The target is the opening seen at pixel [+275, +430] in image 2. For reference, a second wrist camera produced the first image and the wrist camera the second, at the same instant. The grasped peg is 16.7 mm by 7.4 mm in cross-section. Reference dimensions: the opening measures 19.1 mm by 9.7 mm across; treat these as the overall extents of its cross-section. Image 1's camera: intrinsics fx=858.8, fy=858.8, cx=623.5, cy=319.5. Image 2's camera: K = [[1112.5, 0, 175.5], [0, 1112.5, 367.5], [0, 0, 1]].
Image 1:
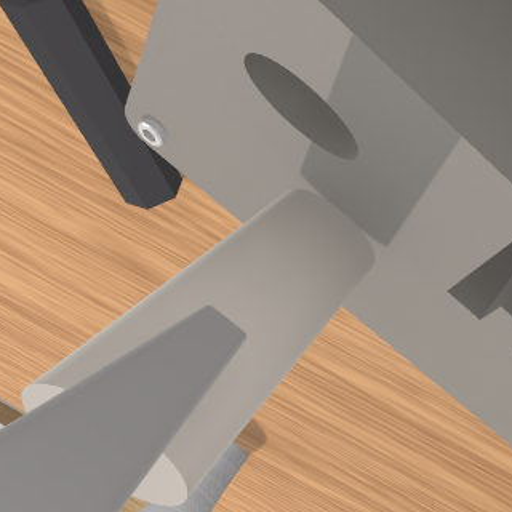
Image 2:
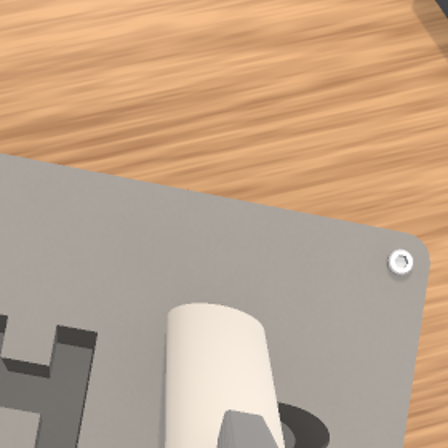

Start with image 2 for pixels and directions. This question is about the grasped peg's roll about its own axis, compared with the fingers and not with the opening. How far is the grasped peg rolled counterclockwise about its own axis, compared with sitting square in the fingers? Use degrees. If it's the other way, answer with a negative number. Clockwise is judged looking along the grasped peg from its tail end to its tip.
0
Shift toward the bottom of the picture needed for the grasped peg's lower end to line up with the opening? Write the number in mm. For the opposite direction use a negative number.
17
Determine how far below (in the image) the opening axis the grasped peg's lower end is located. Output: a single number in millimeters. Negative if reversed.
-17
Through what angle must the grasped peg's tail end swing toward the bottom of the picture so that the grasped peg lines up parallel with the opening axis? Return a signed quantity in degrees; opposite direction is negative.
-32
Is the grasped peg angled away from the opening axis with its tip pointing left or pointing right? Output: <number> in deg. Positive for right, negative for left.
5
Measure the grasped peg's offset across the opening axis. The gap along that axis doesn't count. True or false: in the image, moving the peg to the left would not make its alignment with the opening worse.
False
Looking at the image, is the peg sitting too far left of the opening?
Yes
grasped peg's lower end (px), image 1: [330, 230]
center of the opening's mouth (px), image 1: [302, 108]
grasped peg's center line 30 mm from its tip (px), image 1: [246, 311]
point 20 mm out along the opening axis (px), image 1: [200, 197]
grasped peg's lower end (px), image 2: [215, 325]
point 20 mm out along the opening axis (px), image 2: [300, 426]
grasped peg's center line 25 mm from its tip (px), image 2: [221, 396]
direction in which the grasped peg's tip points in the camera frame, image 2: [0.00, -0.45, 0.89]
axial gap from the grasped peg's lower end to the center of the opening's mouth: 3 mm
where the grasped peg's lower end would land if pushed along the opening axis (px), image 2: [213, 327]
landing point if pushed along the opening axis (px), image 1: [341, 218]
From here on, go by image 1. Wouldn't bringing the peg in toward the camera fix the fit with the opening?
Yes
